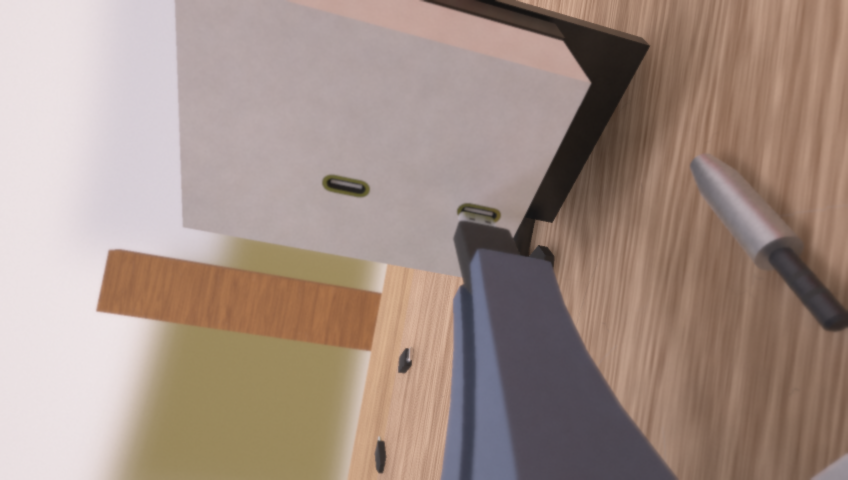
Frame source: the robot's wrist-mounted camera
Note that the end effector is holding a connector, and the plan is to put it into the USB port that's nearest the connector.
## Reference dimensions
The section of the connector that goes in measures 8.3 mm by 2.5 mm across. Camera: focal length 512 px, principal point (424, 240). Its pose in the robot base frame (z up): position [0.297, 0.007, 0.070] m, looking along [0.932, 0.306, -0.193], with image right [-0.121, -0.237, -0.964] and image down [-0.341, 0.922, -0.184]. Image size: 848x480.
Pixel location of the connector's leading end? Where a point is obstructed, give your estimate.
(476, 218)

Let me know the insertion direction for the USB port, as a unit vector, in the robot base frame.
[0.93, -0.36, 0.00]

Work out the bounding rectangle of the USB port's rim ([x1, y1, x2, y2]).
[460, 206, 497, 220]

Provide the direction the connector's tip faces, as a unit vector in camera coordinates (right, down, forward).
[-0.07, -0.51, 0.86]

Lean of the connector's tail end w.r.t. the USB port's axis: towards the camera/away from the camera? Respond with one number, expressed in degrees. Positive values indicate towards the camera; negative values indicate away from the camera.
9

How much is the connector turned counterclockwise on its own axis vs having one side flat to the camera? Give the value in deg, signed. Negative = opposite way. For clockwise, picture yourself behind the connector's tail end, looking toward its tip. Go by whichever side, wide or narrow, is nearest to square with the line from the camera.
-33

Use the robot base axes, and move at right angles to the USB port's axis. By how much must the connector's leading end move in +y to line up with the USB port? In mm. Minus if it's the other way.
-0.4

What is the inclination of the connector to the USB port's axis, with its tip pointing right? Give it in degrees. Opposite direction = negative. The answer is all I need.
-4

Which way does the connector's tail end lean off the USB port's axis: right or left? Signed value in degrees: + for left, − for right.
-4

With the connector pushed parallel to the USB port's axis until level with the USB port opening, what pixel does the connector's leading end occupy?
(475, 214)

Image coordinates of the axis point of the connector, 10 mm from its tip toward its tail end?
(483, 241)

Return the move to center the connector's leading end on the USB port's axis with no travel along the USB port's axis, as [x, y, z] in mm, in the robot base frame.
[-0.2, -0.4, -0.7]

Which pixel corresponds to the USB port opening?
(479, 213)
